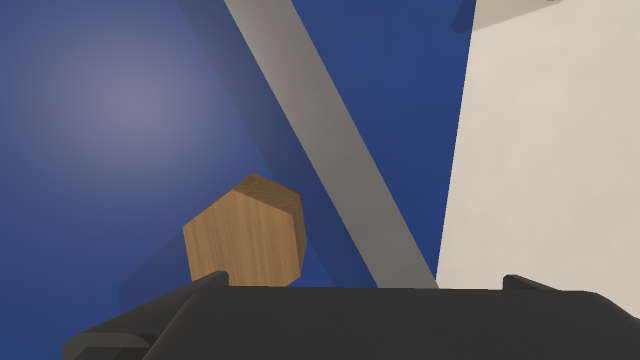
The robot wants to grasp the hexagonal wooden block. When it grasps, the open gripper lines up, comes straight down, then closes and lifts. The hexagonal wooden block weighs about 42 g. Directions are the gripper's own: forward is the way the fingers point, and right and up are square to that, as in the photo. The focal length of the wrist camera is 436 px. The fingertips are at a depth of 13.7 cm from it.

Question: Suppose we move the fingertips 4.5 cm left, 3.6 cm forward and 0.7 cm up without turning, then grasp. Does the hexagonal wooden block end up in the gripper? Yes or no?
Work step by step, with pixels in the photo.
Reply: Open fingertips: (138, 228) and (353, 230)
Their height above the table: 3.9 cm
Way in: clear.
The fingers overlap it by 0.4 cm from their tips.
Width at the pads: 4.3 cm
Once gripped, the pads press on it head-on.
Weight: about 42 g
Center of mass: (251, 235), 0.8 cm horizontally from the middle of where it's gripped
The pads can hold that.
Answer: Yes

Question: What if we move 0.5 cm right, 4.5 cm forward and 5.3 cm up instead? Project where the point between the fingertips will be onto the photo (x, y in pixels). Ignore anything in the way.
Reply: (371, 110)

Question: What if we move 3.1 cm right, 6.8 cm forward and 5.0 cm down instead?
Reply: (416, 324)

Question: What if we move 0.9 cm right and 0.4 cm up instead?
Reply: (392, 271)
